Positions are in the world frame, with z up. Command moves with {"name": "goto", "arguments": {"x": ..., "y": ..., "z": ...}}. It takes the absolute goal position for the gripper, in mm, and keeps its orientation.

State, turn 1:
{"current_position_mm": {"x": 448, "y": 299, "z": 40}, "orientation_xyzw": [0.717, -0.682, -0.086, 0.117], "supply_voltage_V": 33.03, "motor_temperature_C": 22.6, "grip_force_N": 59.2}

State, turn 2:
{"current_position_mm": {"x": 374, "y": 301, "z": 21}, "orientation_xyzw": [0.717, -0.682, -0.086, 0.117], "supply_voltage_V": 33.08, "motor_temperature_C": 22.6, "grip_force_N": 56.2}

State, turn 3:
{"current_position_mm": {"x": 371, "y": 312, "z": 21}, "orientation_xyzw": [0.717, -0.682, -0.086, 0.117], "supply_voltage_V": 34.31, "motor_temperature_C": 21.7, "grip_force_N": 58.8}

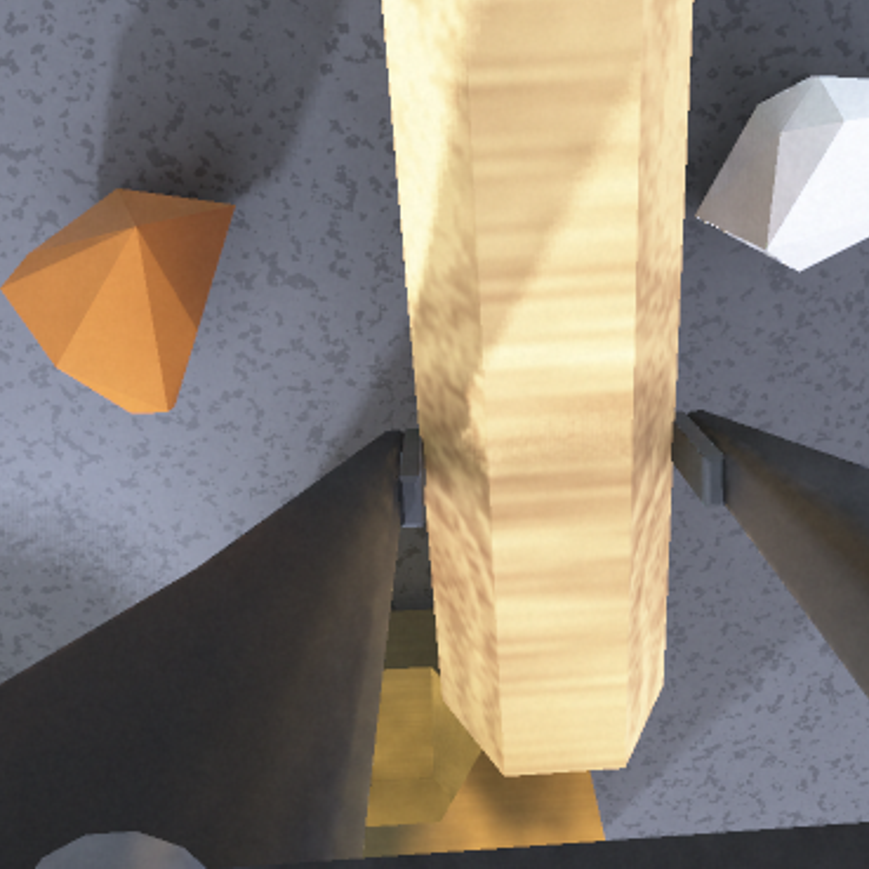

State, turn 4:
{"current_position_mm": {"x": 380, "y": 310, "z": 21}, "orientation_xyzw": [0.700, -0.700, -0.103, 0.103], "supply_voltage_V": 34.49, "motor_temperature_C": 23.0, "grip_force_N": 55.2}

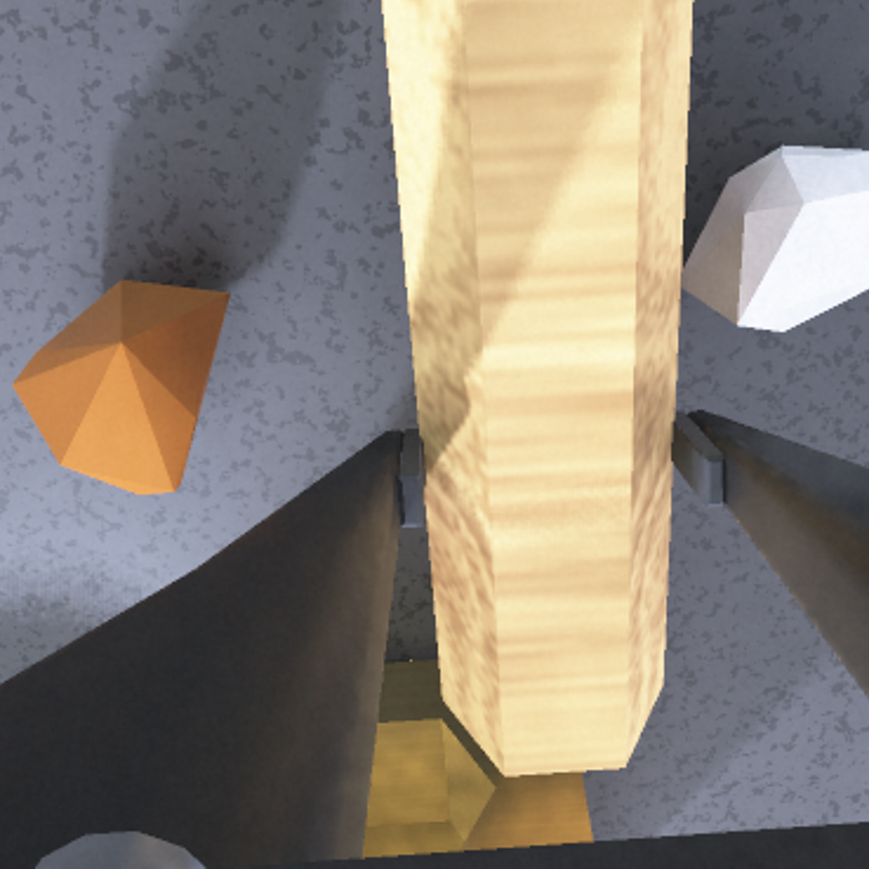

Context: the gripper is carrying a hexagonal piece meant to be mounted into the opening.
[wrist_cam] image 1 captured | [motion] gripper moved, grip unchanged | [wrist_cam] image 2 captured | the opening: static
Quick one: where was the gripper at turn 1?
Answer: {"x": 448, "y": 299, "z": 40}
